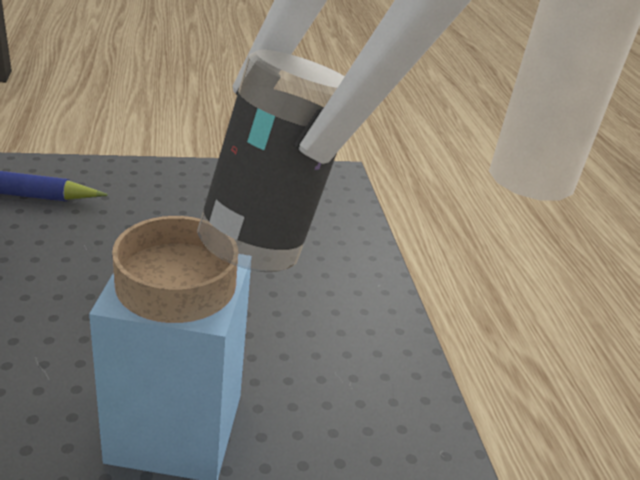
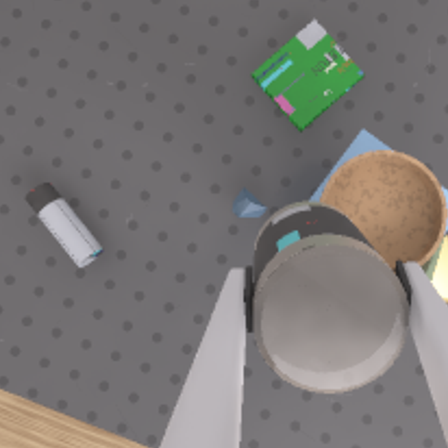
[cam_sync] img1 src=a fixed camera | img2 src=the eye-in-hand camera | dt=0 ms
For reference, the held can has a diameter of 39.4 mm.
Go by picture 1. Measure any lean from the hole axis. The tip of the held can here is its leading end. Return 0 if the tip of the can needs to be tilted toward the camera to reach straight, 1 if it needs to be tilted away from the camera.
1
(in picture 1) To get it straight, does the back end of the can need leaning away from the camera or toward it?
Toward the camera
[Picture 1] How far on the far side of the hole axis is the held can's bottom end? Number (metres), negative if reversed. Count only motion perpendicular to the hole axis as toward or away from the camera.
-0.0209
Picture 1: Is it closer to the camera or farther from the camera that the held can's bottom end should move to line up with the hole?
Farther
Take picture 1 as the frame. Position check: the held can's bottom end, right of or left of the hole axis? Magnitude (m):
Right, 0.0275 m
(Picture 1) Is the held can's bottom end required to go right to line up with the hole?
No
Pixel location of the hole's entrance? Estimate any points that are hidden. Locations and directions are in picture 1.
(176, 250)
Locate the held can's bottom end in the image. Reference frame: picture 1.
(247, 247)
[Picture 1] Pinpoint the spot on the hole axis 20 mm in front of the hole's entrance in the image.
(176, 209)
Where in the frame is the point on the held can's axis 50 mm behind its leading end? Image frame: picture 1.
(287, 124)
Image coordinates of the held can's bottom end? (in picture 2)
(308, 253)
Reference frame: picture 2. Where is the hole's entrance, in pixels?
(383, 213)
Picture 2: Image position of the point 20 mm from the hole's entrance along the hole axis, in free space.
(392, 208)
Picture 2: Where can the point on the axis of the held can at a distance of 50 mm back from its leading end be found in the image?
(323, 297)
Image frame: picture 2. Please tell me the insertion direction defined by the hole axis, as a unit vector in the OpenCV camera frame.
[0.01, 0.04, 1.00]
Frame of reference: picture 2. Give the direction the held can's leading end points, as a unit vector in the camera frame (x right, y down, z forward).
[-0.04, -0.23, 0.97]
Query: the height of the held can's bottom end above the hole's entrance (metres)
0.0180 m
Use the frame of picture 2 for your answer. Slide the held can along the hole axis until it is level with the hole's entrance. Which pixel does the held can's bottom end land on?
(306, 255)
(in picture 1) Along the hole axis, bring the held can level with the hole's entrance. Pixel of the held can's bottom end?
(244, 284)
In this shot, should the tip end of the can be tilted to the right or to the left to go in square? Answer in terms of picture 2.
It should be tilted to the right.
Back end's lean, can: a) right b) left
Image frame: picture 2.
a
